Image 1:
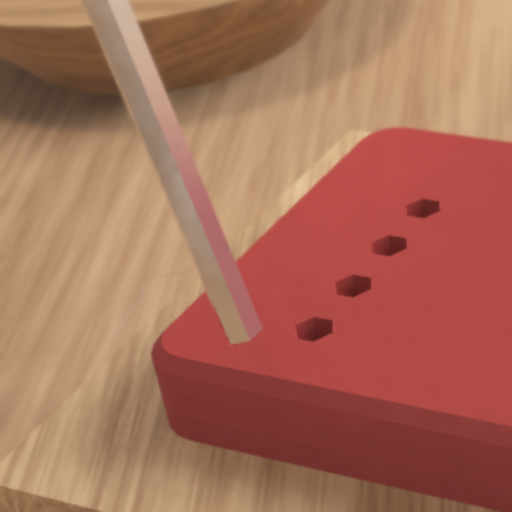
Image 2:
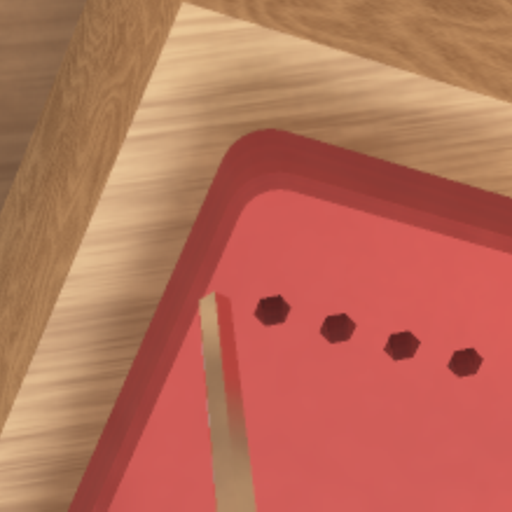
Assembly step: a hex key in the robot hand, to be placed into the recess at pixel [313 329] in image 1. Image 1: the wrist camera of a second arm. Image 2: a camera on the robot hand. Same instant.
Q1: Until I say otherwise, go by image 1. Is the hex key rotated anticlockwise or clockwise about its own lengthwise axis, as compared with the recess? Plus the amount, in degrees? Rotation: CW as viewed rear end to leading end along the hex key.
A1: Anticlockwise, 22 degrees

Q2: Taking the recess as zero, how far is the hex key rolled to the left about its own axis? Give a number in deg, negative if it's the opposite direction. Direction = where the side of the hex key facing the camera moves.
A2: -22

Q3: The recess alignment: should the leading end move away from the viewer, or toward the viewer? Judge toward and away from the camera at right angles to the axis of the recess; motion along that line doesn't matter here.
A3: Away

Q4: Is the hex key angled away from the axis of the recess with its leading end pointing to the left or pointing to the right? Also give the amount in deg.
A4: Right, 9 degrees

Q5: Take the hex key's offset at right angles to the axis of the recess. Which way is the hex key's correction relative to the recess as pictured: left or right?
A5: Right
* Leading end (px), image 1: (244, 334)
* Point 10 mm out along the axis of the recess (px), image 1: (297, 244)
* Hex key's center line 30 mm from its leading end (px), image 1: (128, 56)
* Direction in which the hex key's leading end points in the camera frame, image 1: [0.21, 0.84, 0.50]
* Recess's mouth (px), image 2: (272, 310)
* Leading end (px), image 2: (214, 306)
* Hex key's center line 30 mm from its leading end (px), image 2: (235, 503)
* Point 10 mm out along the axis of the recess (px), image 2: (283, 378)
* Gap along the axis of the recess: 4.6 mm
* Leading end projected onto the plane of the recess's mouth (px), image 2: (211, 277)
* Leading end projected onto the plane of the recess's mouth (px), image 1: (253, 373)
